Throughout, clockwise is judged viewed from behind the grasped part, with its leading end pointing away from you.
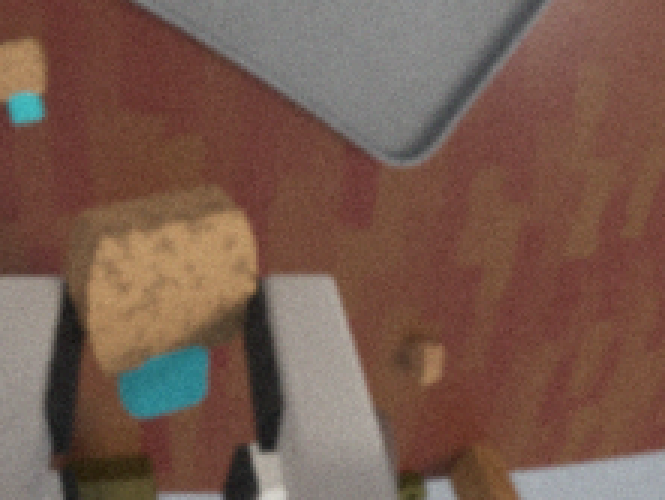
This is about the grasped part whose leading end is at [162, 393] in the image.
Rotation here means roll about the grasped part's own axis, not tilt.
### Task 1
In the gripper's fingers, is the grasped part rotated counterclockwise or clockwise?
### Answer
Counterclockwise

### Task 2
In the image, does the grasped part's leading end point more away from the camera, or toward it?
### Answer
Away

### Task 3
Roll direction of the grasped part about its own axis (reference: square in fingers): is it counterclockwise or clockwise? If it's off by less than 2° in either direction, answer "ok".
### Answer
Counterclockwise
